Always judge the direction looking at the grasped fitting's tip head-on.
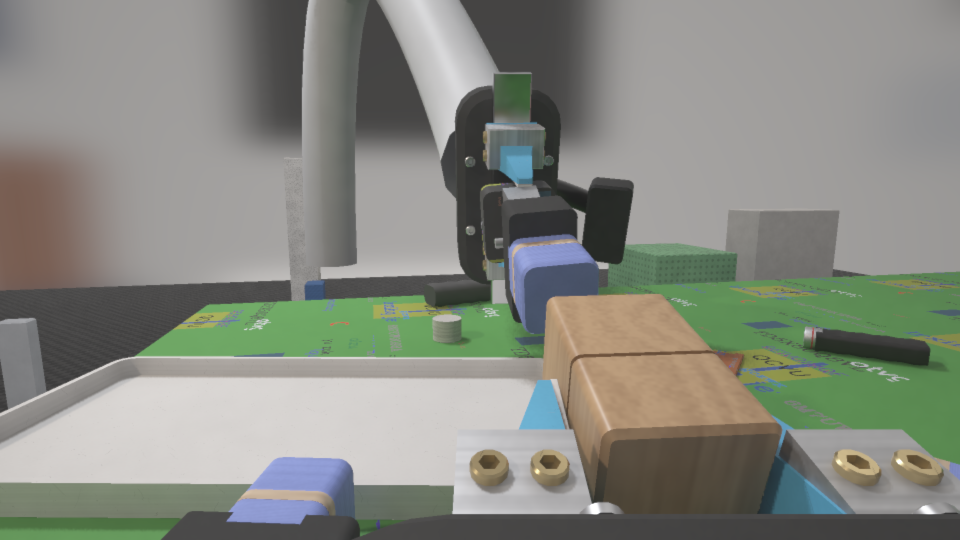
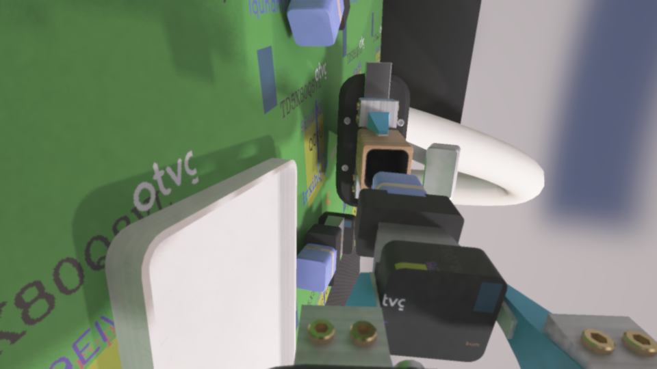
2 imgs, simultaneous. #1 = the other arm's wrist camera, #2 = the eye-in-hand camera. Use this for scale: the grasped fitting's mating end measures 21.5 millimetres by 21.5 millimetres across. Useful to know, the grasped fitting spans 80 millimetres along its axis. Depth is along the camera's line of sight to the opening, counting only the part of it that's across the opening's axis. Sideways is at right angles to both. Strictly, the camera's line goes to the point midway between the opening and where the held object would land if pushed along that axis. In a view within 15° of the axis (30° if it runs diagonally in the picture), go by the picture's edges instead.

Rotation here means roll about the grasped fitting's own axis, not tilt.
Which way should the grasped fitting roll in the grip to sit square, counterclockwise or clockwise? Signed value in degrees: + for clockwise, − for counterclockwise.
+4
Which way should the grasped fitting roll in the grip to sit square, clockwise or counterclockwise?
Clockwise
